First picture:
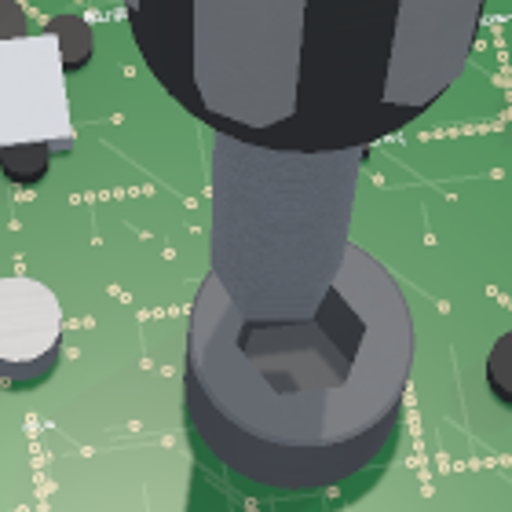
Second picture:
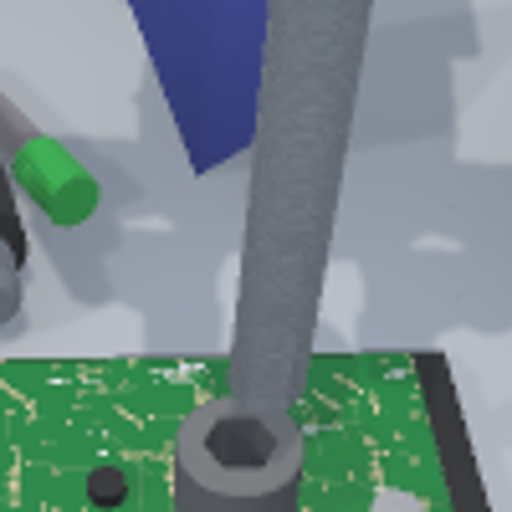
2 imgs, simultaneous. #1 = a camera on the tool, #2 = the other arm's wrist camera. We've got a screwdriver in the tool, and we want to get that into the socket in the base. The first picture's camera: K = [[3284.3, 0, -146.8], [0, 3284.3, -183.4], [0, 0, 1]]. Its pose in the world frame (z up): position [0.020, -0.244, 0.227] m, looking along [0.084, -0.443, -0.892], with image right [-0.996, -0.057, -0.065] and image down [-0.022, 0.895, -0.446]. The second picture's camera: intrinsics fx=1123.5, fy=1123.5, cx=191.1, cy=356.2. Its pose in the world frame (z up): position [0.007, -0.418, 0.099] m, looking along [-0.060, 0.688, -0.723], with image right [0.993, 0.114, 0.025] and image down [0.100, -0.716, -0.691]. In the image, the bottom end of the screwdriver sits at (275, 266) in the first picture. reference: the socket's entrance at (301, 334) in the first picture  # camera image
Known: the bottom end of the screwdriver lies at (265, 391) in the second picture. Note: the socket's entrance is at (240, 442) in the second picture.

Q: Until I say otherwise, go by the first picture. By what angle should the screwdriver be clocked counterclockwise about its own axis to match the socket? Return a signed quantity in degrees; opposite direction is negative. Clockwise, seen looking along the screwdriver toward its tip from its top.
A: 8
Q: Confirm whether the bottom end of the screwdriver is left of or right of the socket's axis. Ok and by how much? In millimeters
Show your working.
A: Tip at (275, 266), socket at (301, 334)
Gap along the axis ≈ 12.0 mm
Pushed straight in, it lands at (268, 317)
Its miss has a component of 35.5 px left
Scale that way ≈ 13.2 px/mm
Offset = 35.5 / 13.2 = 2.7 mm
Answer: left, 2.7 mm
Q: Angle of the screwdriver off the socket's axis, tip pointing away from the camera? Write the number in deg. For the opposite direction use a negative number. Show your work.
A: If it were straight, the screwdriver would be seen about 19° from end-on
It's seen about 15° from end-on
Its top leans 19 - 15 = 4° toward the camera, so its tip points away from the camera
Answer: 4
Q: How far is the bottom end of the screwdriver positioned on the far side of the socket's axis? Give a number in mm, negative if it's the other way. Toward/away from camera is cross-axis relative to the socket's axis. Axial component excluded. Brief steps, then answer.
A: The first picture: tip at (275, 266), socket at (301, 334)
The second picture: tip at (265, 391), socket at (240, 442)
Let g be the gap along the axis, d the offset away from the first picture's camera, and s the offset to the right in the first picture
s ≈ -2.7 mm
In the first picture it looks 4.5 mm out along the axis: 0.31 g + 0.95 d + 0.02 s = 4.5
In the second picture it looks 6.6 mm out along the axis: 0.64 g - 0.76 d + 0.13 s = 6.6
Solving: g = 11.9 mm, d = 0.9 mm
Answer: 0.9
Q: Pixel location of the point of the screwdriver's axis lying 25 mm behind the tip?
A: (285, 169)
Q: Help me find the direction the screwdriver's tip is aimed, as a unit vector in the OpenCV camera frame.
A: [0.09, 0.38, 0.92]
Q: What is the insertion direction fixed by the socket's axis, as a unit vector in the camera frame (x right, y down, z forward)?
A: [0.06, 0.45, 0.89]
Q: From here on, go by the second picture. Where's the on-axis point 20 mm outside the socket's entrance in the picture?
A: (250, 336)
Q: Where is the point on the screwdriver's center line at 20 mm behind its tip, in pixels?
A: (283, 264)
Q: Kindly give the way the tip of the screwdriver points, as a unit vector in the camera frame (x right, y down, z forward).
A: [-0.06, 0.74, 0.67]
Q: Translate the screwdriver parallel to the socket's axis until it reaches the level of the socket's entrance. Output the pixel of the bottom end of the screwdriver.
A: (258, 452)
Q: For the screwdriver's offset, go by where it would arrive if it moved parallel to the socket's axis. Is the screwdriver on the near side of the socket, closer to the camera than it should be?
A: Yes
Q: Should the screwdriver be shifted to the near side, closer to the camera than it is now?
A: No
